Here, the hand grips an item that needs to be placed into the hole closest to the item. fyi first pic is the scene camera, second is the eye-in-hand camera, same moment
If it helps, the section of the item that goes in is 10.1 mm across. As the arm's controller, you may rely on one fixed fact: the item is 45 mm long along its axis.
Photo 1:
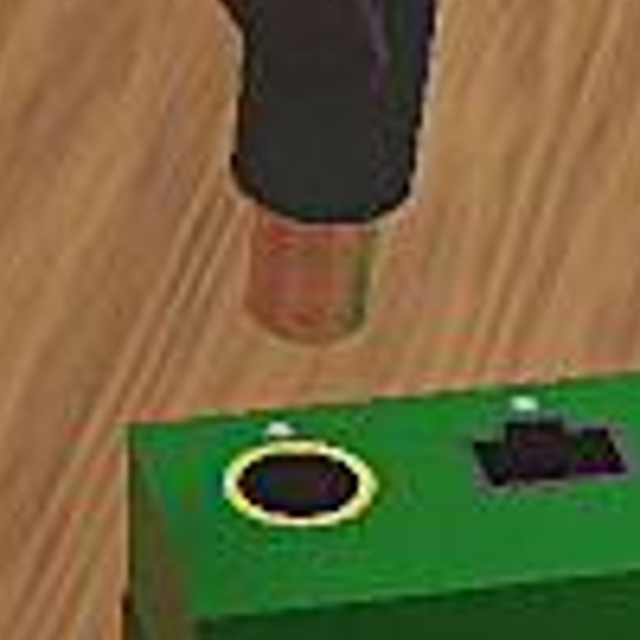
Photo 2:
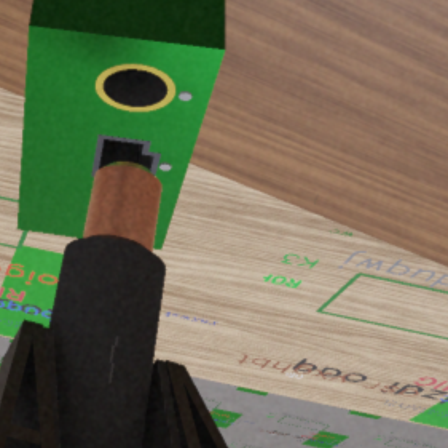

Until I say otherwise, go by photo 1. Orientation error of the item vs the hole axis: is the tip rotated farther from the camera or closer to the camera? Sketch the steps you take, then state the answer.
If it were straight, the item would be seen about 59° from end-on
It's seen about 55° from end-on
Its back end leans 59 - 55 = 4° closer to the camera, so its tip points farther from the camera
=> farther
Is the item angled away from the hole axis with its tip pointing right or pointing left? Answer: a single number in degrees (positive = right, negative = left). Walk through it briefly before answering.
Tip at [303, 320]
20 mm back along its center line: [329, 107]
If it were straight, that would be at [310, 98]
The difference has a component of 19.6 px right
At about 12.82 px/mm, that's 19.6 / 12.82 = 1.5 mm
Its back end leans asin(1.5 / 20) = 4° that way, so its tip points left
=> -4
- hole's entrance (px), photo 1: [298, 484]
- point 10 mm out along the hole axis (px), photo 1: [301, 381]
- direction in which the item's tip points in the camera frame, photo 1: [-0.07, 0.71, 0.70]
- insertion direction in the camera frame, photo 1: [0.01, 0.76, 0.65]
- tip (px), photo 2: [129, 173]
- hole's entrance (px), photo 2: [135, 88]
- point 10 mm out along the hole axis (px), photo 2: [131, 141]
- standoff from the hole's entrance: 15.7 mm
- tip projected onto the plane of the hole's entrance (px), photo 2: [135, 88]
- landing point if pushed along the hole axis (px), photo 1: [298, 483]
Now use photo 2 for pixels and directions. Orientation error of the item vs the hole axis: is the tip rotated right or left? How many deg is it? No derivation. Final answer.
5° right
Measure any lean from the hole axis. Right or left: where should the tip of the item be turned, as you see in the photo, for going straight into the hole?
left
